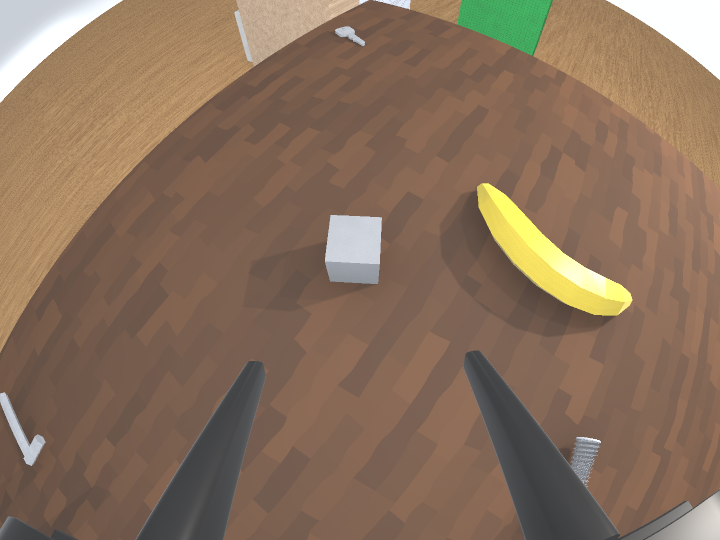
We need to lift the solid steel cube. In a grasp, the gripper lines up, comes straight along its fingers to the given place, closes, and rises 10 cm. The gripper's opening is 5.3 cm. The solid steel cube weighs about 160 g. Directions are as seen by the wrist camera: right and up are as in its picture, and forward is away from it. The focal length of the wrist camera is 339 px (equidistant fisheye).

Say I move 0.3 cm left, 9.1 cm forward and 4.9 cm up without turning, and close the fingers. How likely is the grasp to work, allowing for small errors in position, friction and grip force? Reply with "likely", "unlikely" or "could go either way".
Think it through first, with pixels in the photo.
Open fingertips: [306, 227] and [407, 222]
Their height above the table: 2.9 cm
Way in: clear.
The fingers overlap it by 0.2 cm from their tips.
They meet a corner or a slope.
That's too steep for friction to hold.
Answer: unlikely

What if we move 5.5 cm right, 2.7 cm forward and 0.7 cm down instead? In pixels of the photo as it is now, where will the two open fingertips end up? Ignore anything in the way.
[444, 367] and [571, 350]

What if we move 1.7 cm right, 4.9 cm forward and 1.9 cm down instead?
[339, 381] and [466, 372]
